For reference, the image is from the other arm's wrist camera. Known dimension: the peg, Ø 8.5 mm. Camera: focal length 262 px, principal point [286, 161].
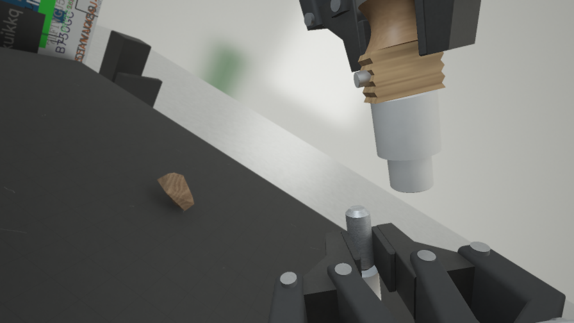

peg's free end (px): [357, 208]
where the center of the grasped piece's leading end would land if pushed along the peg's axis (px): [411, 194]

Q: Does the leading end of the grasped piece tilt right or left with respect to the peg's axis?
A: right

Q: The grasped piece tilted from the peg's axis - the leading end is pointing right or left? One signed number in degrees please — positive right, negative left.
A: 3

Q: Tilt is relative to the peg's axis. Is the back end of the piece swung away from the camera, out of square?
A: No

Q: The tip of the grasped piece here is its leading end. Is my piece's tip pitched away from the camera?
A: Yes.

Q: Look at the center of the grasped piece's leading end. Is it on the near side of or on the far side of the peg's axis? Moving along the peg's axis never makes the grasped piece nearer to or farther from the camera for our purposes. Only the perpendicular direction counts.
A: far side
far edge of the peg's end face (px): [357, 205]
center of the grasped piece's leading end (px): [411, 184]
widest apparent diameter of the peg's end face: 15 px
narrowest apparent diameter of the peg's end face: 6 px
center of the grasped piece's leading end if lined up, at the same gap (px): [356, 198]

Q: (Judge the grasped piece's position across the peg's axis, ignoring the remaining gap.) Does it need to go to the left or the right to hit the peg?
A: left

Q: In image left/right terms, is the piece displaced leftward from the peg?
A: No
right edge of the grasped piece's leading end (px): [433, 182]
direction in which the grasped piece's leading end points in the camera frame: [0.22, 0.94, 0.26]
